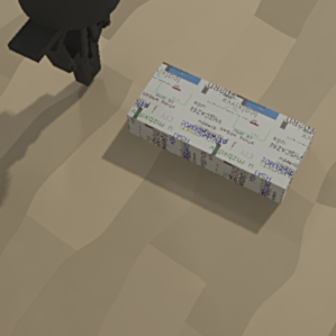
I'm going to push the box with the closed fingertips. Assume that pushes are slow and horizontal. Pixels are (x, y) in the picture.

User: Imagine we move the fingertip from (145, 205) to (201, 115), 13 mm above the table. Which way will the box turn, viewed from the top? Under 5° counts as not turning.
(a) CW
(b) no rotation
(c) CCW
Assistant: a
